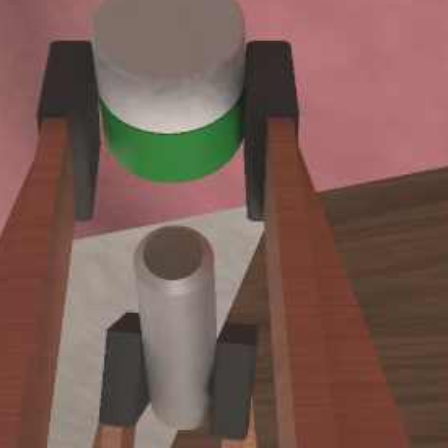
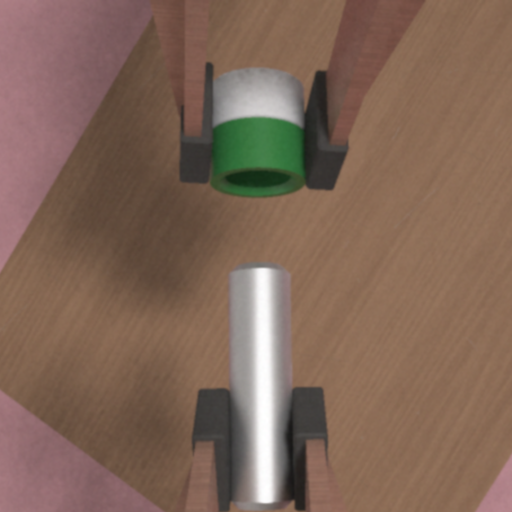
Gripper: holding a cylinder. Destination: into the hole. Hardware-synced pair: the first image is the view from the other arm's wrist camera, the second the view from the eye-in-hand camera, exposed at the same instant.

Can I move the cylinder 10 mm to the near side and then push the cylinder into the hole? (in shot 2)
Not yet. That move goes the wrong way. Move the cylinder 10 mm to the far side. Then slide it straight in.
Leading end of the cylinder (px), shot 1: [173, 253]
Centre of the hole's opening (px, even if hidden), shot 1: [174, 125]
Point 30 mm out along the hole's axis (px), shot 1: [181, 229]
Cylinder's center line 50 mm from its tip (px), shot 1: [184, 391]
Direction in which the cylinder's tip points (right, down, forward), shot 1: [-0.03, -0.73, -0.68]
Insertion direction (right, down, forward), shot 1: [-0.03, -0.73, -0.68]
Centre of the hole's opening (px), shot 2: [257, 183]
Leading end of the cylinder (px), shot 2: [259, 266]
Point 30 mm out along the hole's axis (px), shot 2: [259, 306]
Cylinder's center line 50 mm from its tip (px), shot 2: [262, 491]
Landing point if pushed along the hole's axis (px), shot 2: [257, 169]
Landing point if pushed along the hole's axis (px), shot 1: [166, 173]
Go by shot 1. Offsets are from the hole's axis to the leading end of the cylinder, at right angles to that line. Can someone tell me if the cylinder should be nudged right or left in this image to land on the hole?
It should be nudged right.
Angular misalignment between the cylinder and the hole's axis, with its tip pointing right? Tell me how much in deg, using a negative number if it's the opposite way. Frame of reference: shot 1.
0
